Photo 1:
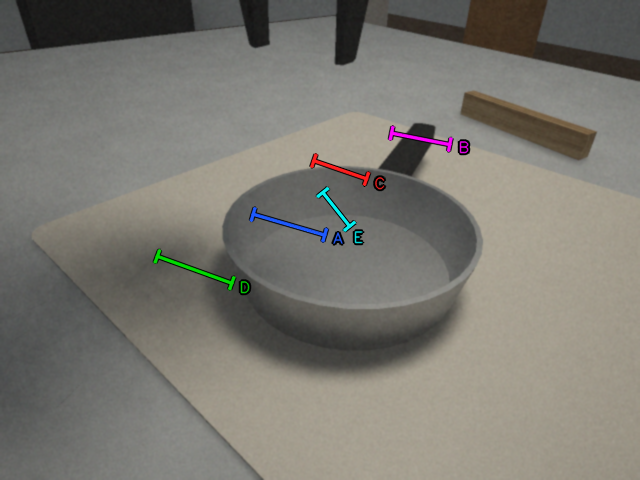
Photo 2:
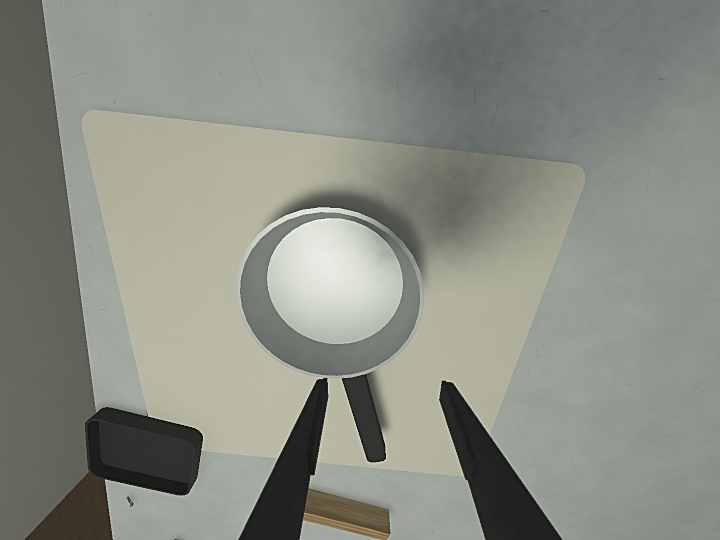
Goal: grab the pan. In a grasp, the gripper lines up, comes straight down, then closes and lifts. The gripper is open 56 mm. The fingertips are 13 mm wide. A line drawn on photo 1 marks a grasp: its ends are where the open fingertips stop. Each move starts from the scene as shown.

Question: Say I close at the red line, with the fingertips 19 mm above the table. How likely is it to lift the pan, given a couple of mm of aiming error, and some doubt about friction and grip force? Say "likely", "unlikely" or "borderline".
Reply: unlikely

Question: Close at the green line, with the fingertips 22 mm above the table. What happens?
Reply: A finger hits the pan on the way in.

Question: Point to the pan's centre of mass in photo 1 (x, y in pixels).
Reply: [353, 248]
